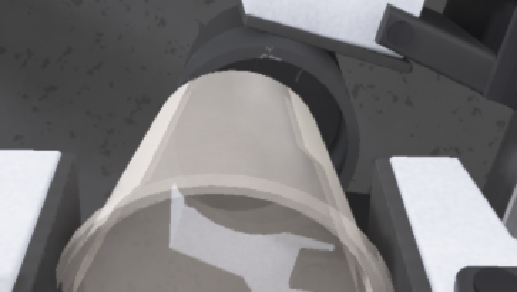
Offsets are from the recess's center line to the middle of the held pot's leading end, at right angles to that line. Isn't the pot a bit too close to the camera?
Yes
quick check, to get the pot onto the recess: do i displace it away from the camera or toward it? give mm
away from the camera, 1.6 mm
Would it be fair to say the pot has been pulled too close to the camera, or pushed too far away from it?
pulled
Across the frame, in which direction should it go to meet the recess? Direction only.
right
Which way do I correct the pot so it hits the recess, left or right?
right
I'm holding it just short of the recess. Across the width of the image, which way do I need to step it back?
To the right.
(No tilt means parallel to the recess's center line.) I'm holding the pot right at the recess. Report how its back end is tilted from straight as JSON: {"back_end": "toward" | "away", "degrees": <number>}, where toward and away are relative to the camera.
{"back_end": "away", "degrees": 13}
